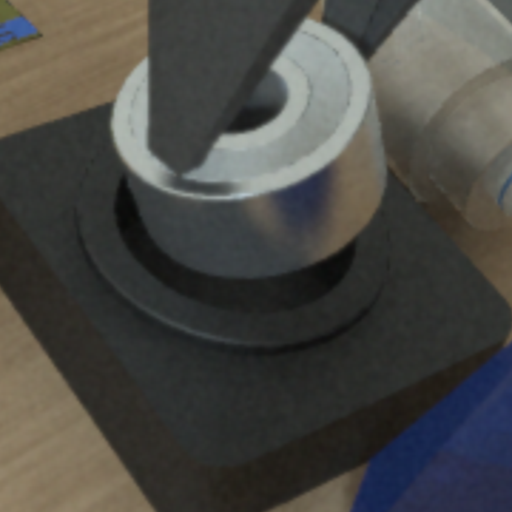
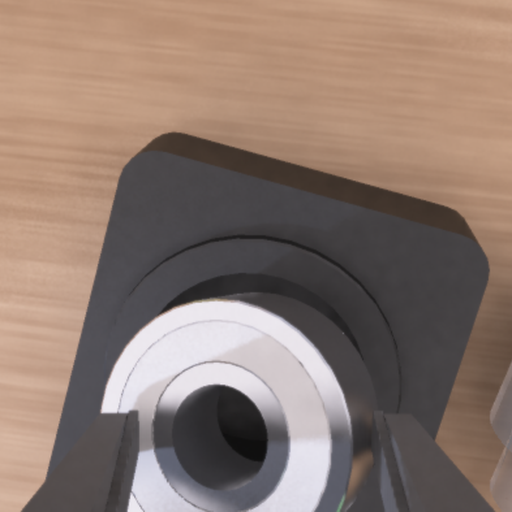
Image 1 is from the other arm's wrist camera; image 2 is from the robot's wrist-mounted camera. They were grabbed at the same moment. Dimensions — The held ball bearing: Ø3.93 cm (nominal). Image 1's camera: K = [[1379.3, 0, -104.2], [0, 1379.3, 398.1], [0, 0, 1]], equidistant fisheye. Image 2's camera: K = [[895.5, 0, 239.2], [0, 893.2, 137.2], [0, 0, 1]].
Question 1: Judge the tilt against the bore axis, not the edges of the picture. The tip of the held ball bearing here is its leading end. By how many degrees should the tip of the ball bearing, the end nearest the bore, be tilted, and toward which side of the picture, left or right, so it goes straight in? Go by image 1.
21° to the left
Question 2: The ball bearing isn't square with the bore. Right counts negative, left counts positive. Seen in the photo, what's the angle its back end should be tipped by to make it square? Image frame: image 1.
-21°
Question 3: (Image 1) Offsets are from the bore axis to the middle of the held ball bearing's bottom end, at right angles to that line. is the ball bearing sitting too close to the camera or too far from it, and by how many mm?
too far from the camera, 1 mm
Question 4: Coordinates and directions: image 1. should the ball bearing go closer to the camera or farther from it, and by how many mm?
closer to the camera, 1 mm
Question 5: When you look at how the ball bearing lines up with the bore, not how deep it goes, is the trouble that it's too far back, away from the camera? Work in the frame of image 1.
Yes
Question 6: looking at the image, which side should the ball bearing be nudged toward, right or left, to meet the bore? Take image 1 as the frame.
left
